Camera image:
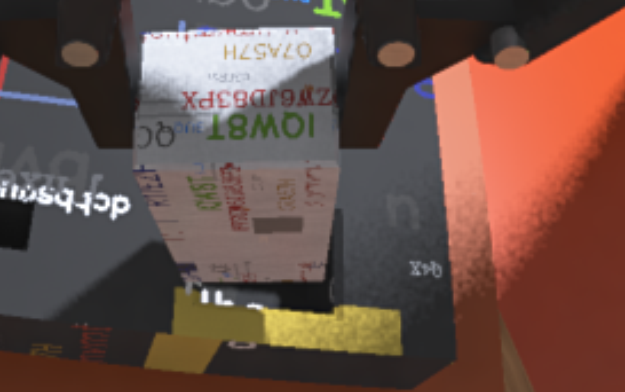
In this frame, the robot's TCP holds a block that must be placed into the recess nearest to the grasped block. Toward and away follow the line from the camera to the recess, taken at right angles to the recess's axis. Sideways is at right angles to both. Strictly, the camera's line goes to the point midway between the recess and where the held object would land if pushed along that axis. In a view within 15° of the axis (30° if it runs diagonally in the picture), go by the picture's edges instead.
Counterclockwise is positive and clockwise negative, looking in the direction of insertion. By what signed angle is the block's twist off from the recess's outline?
+2.5°
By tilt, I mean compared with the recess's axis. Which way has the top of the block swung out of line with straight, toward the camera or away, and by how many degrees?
Toward the camera, 13.7°
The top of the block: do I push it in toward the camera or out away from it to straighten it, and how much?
Out away from the camera, 13.7 degrees
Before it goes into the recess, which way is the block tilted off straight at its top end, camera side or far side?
Camera side
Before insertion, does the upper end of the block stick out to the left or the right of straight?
left
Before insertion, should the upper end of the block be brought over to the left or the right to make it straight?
right
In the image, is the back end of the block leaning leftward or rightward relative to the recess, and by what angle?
Leftward, 9.9°
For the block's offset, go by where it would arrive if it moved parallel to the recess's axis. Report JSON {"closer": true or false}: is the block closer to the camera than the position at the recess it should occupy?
{"closer": true}
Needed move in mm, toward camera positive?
-5 mm
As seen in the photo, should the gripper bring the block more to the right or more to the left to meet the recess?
It should bring it more to the right.
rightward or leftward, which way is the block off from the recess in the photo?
leftward
